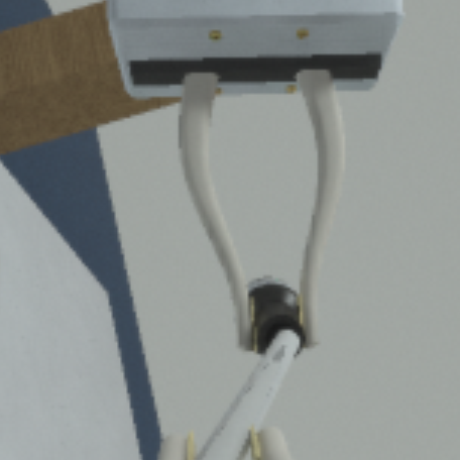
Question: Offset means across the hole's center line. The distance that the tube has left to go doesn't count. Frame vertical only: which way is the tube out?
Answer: Toward the top
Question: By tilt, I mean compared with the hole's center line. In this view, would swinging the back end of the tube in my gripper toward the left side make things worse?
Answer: Yes
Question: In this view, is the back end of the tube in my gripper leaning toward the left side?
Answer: Yes
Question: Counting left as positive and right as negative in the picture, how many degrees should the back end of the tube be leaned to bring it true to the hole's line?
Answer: -13.4°
